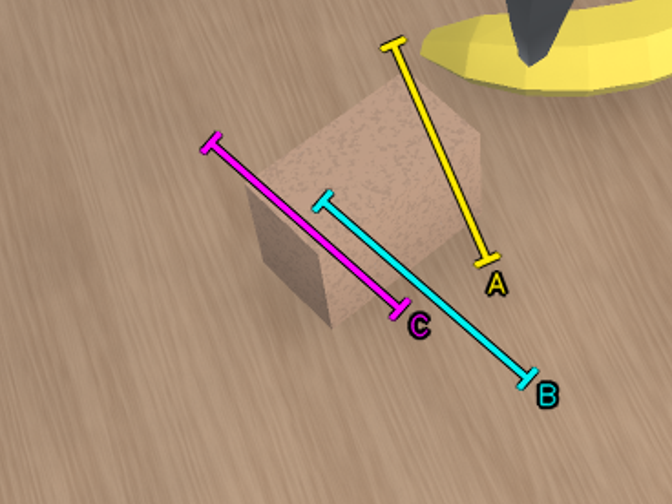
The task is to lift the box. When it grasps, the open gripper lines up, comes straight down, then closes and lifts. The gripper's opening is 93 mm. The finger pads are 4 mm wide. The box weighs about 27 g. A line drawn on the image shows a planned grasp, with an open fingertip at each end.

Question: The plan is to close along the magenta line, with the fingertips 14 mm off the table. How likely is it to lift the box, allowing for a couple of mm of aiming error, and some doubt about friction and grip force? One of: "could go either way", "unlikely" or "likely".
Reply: likely
